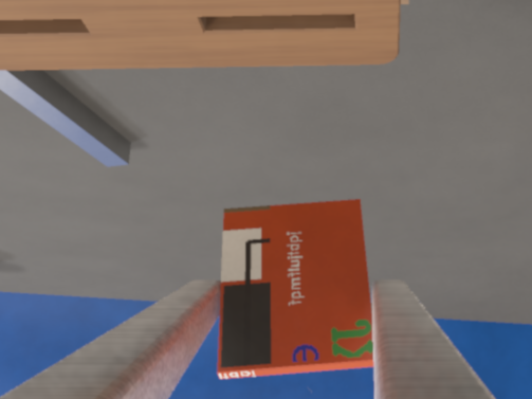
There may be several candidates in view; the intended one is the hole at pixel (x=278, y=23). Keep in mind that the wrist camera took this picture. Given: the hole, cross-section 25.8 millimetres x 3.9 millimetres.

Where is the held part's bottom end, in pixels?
[292, 206]
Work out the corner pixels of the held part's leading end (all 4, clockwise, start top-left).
[223, 207], [360, 198], [360, 205], [225, 215]
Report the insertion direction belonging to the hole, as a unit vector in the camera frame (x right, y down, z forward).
[0.00, -0.96, 0.29]
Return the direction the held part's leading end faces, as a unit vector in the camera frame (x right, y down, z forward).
[-0.08, -0.82, 0.56]
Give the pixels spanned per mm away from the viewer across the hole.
3.7
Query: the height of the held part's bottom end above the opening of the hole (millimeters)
27
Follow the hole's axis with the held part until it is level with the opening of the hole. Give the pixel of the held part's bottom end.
[297, 72]
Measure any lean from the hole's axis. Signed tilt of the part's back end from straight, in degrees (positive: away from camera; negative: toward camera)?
-18°
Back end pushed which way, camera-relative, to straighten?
Away from the camera.
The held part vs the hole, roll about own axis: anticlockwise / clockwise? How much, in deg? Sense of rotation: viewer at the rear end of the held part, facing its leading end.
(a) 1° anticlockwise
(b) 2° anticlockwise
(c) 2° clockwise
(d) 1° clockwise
c
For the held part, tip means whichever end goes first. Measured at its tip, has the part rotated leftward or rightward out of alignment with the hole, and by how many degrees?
Leftward, 2°
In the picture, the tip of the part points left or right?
left
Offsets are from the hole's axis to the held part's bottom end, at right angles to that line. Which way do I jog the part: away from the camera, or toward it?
toward
